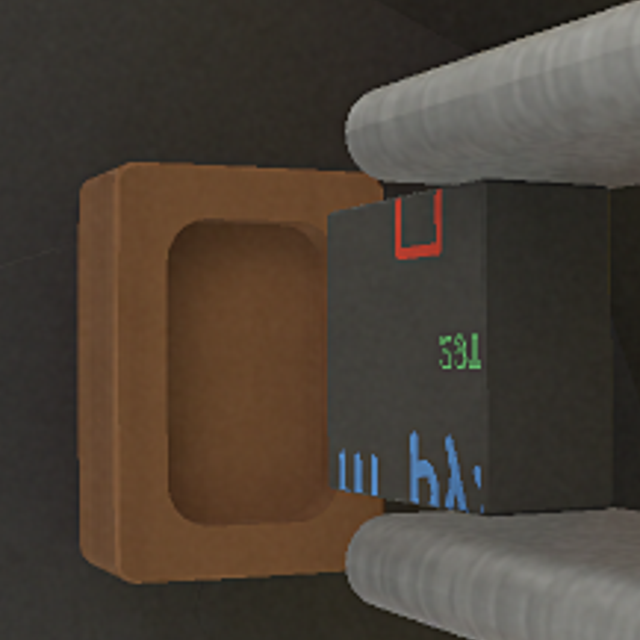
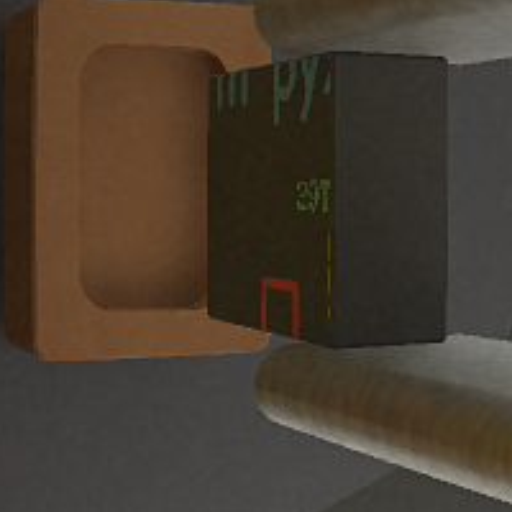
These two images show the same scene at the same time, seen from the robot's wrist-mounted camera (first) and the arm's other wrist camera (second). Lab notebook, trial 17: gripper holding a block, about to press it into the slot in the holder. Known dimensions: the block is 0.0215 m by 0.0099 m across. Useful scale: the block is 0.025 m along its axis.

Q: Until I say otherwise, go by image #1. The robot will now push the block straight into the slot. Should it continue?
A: Yes. It's lined up and straight, so guide it straight in.
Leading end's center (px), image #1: (384, 350)
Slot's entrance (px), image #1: (254, 372)
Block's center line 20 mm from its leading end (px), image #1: (513, 348)
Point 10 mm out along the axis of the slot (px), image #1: (293, 373)
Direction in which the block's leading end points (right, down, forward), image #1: [-0.45, 0.01, 0.89]
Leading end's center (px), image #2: (258, 197)
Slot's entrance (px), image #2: (155, 178)
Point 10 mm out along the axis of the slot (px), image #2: (188, 176)
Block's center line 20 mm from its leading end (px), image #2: (362, 199)
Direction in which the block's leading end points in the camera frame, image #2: [-0.44, -0.01, 0.90]
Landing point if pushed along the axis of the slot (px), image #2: (153, 196)
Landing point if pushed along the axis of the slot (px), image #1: (257, 350)

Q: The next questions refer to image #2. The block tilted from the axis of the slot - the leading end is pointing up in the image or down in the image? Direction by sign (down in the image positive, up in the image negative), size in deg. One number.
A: 0

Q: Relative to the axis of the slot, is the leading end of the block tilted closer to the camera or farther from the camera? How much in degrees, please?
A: 0 degrees

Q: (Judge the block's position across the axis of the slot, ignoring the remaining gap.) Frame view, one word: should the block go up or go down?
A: up
